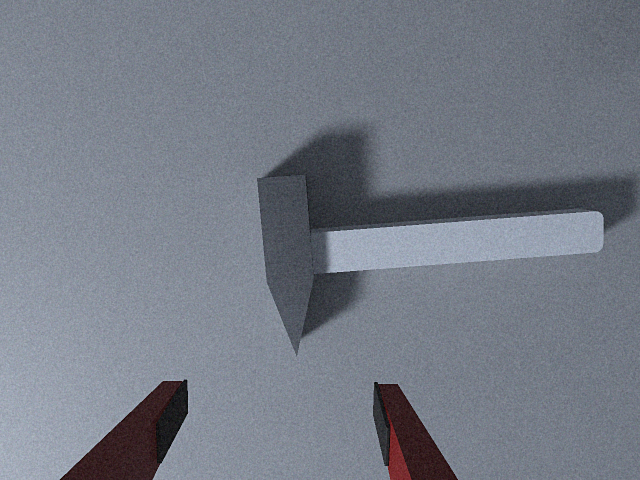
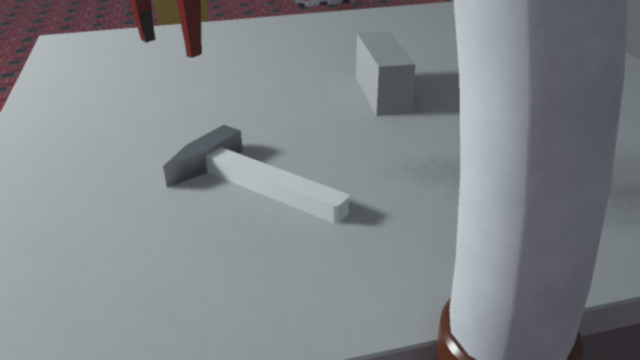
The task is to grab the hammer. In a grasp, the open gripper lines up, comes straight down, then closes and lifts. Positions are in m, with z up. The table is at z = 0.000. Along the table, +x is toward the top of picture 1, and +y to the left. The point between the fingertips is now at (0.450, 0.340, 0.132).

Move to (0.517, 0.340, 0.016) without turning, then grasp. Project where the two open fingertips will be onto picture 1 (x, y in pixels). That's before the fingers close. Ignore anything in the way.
(239, 174) and (349, 176)

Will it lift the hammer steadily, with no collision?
Yes.
